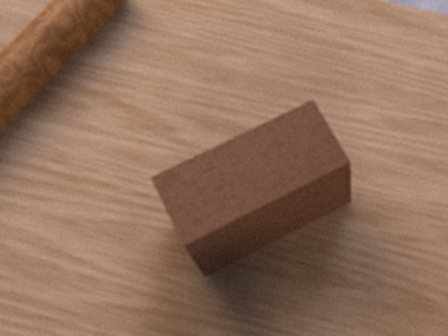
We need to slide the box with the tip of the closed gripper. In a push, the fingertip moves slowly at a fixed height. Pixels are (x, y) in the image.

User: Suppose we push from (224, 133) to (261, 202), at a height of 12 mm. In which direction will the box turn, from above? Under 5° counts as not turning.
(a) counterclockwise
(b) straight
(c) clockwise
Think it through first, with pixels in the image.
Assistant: In the image, it goes mostly down.
The center of mass is at (257, 190). Projected to the push's height, it's at (261, 201).
The push's line passes through the center of mass.
Pushing down, through the center of mass, slides it with almost no turn.
Answer: b
